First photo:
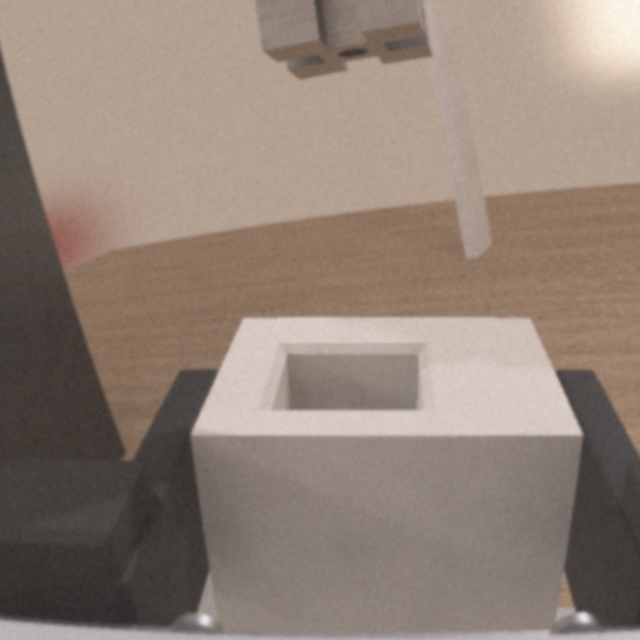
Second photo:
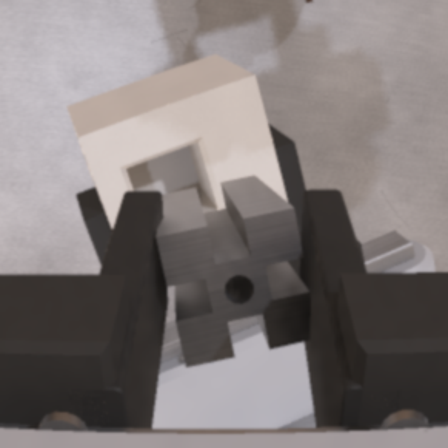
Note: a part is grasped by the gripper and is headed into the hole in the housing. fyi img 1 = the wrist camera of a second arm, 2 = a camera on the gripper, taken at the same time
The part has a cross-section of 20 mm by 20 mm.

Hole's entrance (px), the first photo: (349, 373)
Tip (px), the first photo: (353, 52)
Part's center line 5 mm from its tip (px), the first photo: (348, 18)
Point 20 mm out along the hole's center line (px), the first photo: (347, 238)
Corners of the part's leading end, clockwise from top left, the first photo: (262, 51), (420, 21), (432, 56), (299, 79)
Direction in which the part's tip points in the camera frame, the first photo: [0.14, 0.97, 0.19]
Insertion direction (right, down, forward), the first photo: [0.00, 0.89, 0.45]
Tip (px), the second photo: (217, 231)
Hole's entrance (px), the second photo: (174, 191)
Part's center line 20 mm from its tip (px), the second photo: (224, 249)
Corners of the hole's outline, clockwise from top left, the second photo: (126, 170), (199, 143), (219, 211), (150, 237)
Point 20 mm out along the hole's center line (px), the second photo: (192, 217)
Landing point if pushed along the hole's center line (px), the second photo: (170, 169)
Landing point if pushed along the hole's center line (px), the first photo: (357, 356)

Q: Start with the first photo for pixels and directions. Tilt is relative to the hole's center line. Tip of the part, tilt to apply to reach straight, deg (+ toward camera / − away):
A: -16°

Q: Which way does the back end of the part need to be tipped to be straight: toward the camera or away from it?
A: The back end needs to be tipped toward the camera.

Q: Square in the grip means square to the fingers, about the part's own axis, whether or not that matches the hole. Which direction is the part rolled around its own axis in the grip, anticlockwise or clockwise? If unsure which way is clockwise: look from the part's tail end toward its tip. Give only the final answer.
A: Anticlockwise

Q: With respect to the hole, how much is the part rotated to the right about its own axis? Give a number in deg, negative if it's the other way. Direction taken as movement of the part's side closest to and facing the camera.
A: -7

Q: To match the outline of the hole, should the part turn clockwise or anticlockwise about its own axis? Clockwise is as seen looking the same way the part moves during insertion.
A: Anticlockwise

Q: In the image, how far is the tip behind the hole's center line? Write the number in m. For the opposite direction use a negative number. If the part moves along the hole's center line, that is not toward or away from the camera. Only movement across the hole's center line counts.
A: 0.0062

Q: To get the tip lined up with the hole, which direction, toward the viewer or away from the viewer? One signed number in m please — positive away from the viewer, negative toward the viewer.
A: -0.0062

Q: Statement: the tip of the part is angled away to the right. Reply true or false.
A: true
